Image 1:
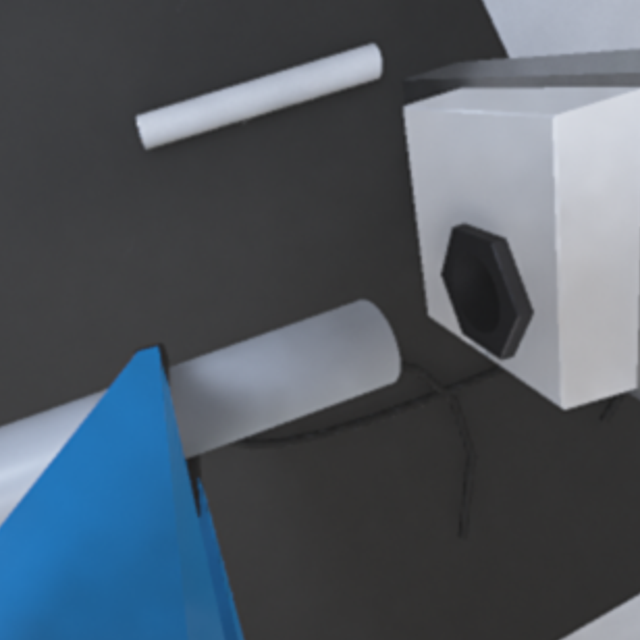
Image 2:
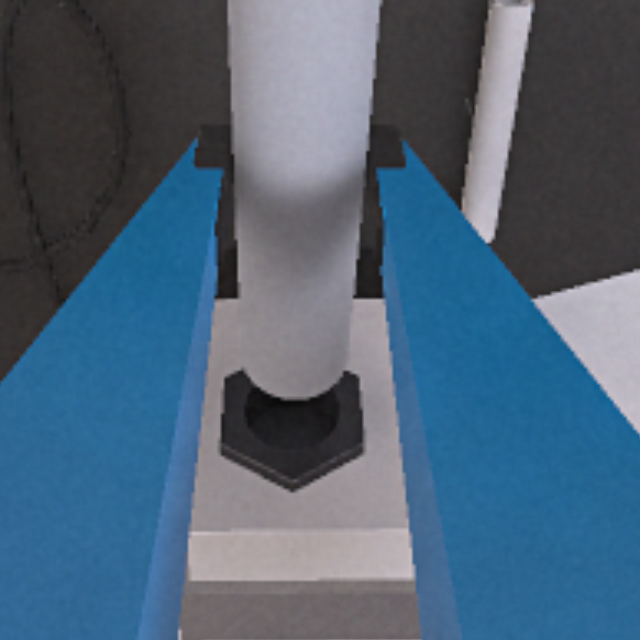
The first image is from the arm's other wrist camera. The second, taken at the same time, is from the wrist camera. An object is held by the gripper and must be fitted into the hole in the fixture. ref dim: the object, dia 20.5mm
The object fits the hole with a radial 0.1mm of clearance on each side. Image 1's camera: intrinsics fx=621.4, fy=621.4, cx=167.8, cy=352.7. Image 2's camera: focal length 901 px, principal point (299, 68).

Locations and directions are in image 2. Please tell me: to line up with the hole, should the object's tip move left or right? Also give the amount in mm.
0 mm

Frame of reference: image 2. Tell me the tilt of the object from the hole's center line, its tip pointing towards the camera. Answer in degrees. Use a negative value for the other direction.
-7

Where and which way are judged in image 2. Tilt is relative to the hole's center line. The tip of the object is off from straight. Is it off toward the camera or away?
away

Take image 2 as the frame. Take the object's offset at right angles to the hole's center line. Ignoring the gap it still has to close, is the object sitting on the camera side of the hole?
Yes

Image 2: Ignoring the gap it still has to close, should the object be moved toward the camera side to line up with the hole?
No
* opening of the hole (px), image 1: (475, 293)
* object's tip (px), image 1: (375, 341)
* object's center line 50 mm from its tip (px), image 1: (173, 414)
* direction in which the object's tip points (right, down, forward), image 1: [0.94, -0.33, 0.09]
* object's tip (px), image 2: (294, 350)
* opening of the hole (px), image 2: (292, 408)
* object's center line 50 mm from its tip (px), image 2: (299, 164)
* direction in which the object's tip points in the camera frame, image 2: [-0.02, 0.78, 0.63]
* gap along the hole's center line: 29 mm
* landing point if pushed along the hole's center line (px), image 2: (294, 447)
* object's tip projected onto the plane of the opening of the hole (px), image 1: (497, 304)

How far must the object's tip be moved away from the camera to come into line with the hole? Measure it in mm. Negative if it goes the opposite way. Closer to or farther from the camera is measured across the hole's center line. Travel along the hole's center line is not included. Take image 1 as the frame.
9

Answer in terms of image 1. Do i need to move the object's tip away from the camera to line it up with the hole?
yes
